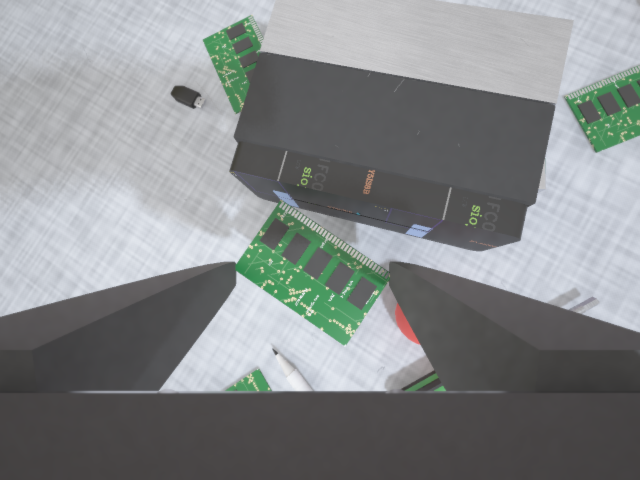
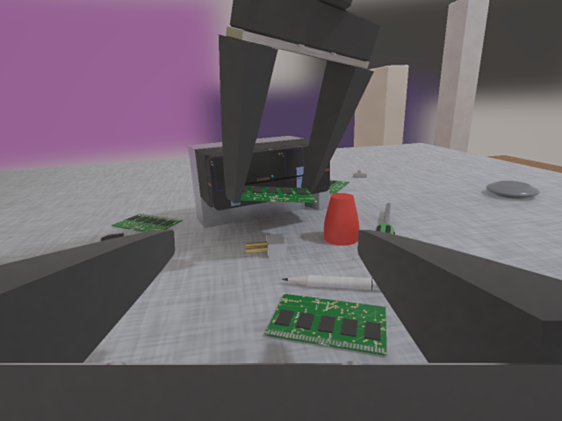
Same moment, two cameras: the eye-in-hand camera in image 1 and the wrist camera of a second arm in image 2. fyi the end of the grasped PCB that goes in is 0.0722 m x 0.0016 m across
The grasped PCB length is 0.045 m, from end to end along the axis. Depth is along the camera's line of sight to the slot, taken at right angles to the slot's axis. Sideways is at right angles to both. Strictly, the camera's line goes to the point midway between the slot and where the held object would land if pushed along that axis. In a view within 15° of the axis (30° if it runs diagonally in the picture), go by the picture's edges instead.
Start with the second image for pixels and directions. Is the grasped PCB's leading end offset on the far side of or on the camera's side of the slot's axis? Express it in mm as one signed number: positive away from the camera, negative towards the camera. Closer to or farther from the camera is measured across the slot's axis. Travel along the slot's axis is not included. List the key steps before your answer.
The second image: leading end at (270, 187), slot at (272, 180)
The first image: leading end at (336, 236), slot at (358, 214)
Let g be the gap along the axis, d the offset away from the second image's camera, and s the offset downward in the second image
s ≈ 7.6 mm
In the second image it looks 1.2 mm out along the axis: 0.46 g + 0.89 d - 0.02 s = 1.2
In the first image it looks 14.1 mm out along the axis: 0.98 g + 0.1 d + 0.18 s = 14.1
Solving: g = 13.6 mm, d = -5.5 mm
=> -5.5
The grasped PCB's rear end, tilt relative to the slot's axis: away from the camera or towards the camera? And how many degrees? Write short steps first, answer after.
Leading end at (270, 187)
30 mm back along its center line: (273, 195)
If it were straight, that would be at (284, 194)
The difference has a component of 8.0 px towards the camera
At about 0.97 px/mm, that's 8.0 / 0.97 = 8.2 mm
Its rear end leans asin(8.2 / 30) = 16° that way, so its leading end points away from the camera
=> towards, 16°
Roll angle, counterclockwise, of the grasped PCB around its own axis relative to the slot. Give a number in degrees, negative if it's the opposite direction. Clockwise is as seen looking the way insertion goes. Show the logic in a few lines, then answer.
Across its leading end, its midline runs from (235, 186) to (305, 188)
Matched to the slot, that would run from (235, 189) to (305, 185)
So it's rolled about 6° clockwise
=> -6
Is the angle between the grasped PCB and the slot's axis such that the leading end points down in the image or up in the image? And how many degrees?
up, 10°
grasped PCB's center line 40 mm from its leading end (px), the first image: (294, 298)
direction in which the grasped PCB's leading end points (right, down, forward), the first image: [0.56, -0.83, 0.05]
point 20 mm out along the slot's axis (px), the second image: (281, 184)
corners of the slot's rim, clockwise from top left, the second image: (240, 183), (302, 174), (302, 176), (240, 185)
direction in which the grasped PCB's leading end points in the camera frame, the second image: [-0.11, -0.32, 0.94]
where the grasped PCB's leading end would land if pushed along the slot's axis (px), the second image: (265, 184)
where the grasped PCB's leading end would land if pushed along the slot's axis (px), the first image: (342, 212)
